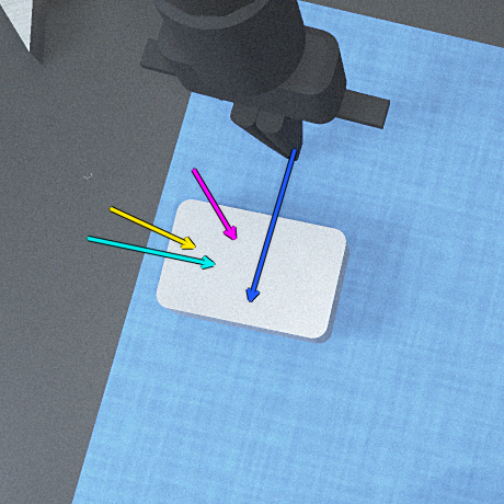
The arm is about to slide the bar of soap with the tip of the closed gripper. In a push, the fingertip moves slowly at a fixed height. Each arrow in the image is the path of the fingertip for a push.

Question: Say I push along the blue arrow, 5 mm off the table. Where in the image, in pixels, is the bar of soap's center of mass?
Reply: (255, 272)

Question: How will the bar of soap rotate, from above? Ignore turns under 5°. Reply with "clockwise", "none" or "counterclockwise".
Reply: none
